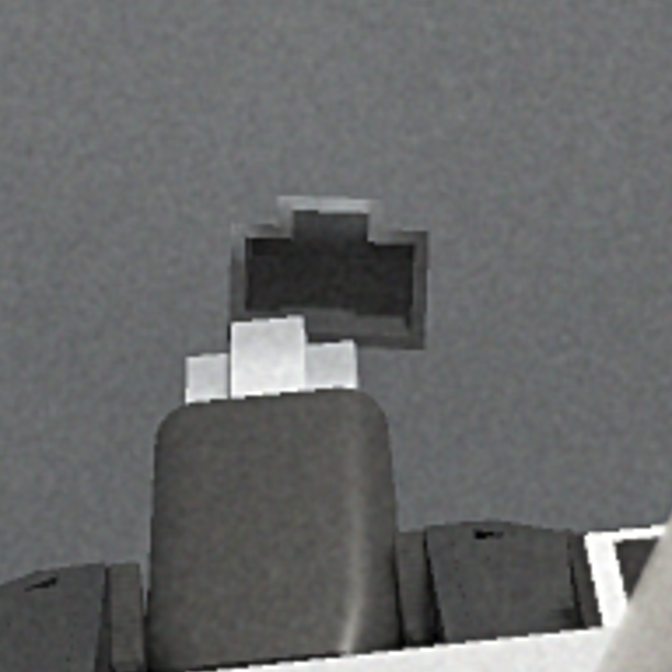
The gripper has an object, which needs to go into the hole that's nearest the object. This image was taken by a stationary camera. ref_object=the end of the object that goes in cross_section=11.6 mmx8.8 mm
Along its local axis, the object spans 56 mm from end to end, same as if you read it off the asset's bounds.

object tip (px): (275, 392)
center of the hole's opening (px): (328, 286)
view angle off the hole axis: 21 degrees
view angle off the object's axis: 21 degrees
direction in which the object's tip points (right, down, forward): [-0.01, -0.28, 0.96]
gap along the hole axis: 10.9 mm
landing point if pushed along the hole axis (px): (281, 334)
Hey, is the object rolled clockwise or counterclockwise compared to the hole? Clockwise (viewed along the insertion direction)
counterclockwise
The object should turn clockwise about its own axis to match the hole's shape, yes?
yes
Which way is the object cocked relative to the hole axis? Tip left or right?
left
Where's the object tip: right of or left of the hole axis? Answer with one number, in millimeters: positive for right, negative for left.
-3.0
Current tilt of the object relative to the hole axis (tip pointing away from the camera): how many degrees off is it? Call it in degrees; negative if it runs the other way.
1
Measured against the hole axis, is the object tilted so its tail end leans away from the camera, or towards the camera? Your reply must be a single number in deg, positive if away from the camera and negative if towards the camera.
-1
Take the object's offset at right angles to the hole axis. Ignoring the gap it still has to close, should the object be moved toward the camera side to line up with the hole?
Yes
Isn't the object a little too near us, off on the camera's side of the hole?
No
